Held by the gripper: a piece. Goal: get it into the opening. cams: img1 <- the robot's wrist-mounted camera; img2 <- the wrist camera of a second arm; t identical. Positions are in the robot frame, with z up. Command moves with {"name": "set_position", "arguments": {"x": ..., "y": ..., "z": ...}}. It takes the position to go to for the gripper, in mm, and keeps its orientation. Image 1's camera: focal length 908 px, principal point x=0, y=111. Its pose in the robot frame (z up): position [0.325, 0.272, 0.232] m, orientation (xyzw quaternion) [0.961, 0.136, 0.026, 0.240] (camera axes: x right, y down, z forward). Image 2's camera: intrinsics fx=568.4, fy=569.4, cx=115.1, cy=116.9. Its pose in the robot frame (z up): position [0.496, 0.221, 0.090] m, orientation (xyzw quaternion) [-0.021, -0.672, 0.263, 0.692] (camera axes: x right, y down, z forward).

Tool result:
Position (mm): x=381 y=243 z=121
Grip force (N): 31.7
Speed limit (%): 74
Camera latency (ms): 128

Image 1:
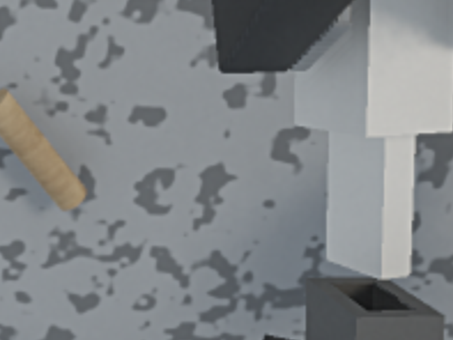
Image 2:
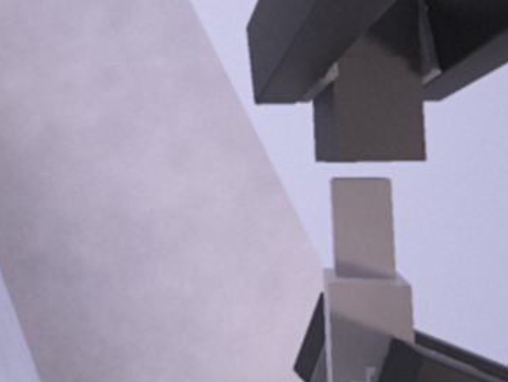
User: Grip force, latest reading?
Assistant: 31.7 N
